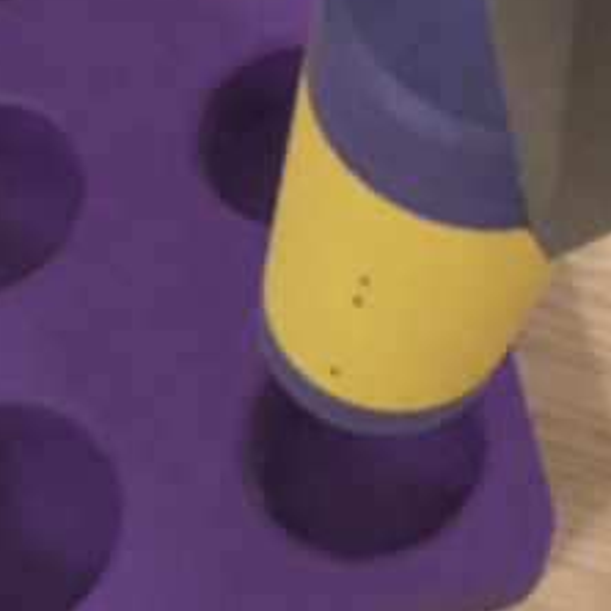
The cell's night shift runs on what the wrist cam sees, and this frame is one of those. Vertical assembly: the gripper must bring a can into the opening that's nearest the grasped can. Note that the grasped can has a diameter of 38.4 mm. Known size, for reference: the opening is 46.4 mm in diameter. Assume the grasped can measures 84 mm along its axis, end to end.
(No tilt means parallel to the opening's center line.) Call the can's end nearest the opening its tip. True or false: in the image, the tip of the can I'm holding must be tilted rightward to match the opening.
True
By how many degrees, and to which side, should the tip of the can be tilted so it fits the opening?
13° to the right
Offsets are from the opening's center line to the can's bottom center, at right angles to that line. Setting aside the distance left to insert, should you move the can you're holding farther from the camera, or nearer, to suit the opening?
Nearer
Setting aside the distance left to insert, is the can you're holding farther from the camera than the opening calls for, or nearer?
Farther
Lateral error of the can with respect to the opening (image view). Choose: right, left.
Right
